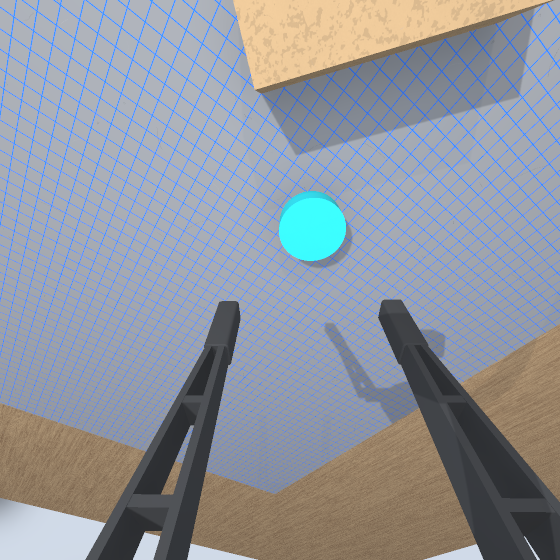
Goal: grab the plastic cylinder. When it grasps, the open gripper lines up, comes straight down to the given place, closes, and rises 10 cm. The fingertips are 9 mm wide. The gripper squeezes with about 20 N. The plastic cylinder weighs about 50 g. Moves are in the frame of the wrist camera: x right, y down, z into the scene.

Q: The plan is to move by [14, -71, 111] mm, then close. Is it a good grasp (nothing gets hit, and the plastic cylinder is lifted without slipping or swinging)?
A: Yes.
